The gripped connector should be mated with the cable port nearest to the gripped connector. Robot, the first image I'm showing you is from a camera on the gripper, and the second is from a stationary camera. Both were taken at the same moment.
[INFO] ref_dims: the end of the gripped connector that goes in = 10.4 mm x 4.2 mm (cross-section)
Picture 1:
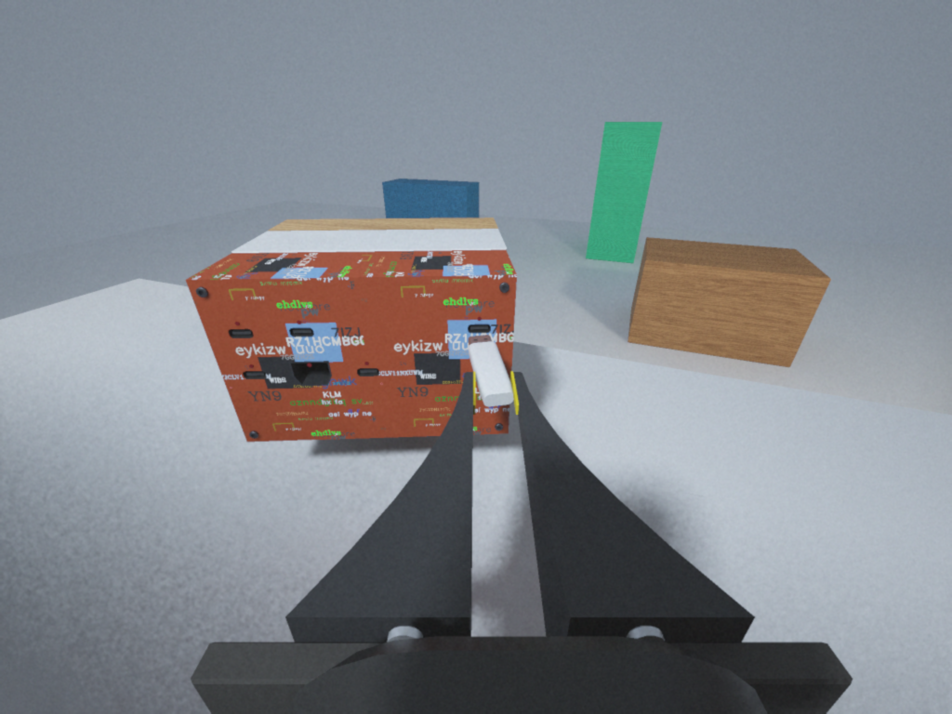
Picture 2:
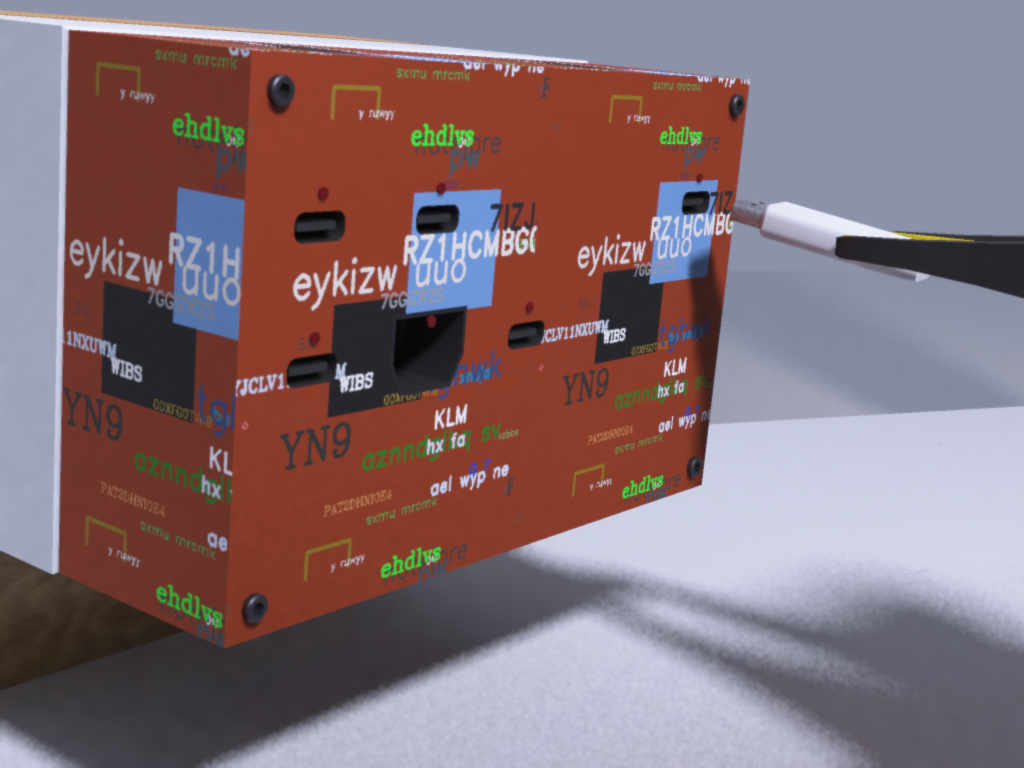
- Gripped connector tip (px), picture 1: (479, 338)
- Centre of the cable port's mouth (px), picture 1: (479, 328)
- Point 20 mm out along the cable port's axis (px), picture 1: (482, 348)
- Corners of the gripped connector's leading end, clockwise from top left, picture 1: (467, 336), (490, 334), (490, 341), (467, 343)
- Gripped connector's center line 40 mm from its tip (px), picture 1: (499, 399)
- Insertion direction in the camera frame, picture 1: [-0.05, -0.51, 0.86]
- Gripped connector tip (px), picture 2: (740, 209)
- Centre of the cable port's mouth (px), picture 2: (695, 202)
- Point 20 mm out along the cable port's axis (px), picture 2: (780, 216)
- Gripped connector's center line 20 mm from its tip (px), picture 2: (830, 236)
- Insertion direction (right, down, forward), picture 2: [-0.78, -0.21, 0.59]
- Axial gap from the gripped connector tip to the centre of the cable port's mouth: 11.1 mm
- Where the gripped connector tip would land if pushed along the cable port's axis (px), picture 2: (694, 201)
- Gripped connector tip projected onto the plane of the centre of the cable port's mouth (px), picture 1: (477, 328)
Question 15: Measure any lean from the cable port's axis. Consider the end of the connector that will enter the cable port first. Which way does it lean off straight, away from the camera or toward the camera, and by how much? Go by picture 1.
Toward the camera, 9°
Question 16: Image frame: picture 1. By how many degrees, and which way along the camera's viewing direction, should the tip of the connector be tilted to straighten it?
9° away from the camera
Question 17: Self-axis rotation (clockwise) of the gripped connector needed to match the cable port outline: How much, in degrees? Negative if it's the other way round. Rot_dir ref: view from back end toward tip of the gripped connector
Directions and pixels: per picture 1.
0
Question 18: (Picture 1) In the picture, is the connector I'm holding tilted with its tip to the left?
Yes
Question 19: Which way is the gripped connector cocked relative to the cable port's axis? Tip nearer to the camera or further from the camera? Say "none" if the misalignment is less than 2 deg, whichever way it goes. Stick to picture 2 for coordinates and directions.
Nearer
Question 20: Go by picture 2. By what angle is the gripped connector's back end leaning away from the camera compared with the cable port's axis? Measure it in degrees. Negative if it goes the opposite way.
9
